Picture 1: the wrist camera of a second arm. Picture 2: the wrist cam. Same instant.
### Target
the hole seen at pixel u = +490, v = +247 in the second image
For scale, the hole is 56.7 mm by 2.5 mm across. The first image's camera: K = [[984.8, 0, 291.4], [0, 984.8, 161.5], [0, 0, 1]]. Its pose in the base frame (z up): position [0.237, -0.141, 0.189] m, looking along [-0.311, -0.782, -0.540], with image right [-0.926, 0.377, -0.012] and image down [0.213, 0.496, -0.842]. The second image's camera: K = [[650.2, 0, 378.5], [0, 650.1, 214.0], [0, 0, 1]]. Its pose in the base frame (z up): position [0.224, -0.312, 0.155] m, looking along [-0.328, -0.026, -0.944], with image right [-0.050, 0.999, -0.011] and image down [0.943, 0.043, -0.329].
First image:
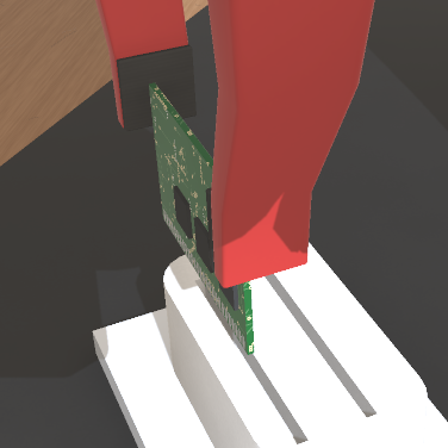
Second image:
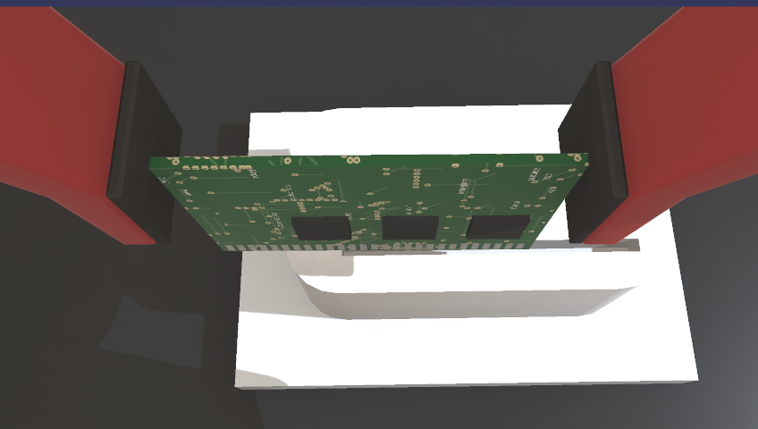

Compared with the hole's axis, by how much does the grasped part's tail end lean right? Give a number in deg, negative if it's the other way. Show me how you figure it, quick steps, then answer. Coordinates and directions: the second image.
Leading end at [375, 246]
30 mm back along its center line: [369, 186]
If it were straight, that would be at [372, 185]
The difference has a component of 2.1 px left
At about 7.11 px/mm, that's 2.1 / 7.11 = 0.3 mm
Its tail end leans asin(0.3 / 30) = 1° that way, so its leading end points right
Answer: -1

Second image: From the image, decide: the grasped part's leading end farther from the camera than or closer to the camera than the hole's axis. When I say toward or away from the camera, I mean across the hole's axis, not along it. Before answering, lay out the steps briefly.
The second image: leading end at [375, 246], hole at [490, 247]
The first image: leading end at [204, 280], hole at [246, 352]
Let g be the gap along the axis, d the offset away from the second image's camera, and s the offset to the right in the second image
s ≈ -20.8 mm
In the second image it looks -9.7 mm out along the axis: 0.32 g + 0.92 d + 0.25 s = -9.7
In the first image it looks 17.2 mm out along the axis: 0.73 g + 0.07 d - 0.68 s = 17.2
Solving: g = 4.8 mm, d = -6.6 mm
Answer: Closer

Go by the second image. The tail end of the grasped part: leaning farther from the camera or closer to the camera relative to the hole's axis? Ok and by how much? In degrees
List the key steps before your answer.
If it were straight, the grasped part would be seen about 16° from end-on
It's seen about 16° from end-on
Its tail end leans 16 - 16 = 0°
Answer: 0°

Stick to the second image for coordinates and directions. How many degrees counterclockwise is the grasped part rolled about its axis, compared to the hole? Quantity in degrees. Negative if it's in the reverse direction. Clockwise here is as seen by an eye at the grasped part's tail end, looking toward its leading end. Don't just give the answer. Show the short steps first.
Across its leading end, its midline runs from [228, 247] to [524, 245]
Matched to the hole, that would run from [228, 249] to [523, 243]
So it's rolled about 1° clockwise
Answer: -1

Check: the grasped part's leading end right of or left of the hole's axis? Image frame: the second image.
Left

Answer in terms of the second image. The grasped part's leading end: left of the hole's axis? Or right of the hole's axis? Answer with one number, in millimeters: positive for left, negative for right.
20.8
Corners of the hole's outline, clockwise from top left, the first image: [194, 280], [204, 277], [308, 440], [297, 444]
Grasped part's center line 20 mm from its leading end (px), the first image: [198, 210]
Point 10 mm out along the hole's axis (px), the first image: [244, 318]
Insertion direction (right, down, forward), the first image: [0.01, 0.84, 0.54]
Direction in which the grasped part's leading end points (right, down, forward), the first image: [0.02, 0.85, 0.53]
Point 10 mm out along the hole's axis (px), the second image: [499, 231]
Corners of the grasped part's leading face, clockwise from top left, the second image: [228, 243], [523, 241], [524, 249], [228, 251]
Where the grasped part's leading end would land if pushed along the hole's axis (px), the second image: [375, 253]
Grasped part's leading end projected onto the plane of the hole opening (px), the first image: [206, 295]
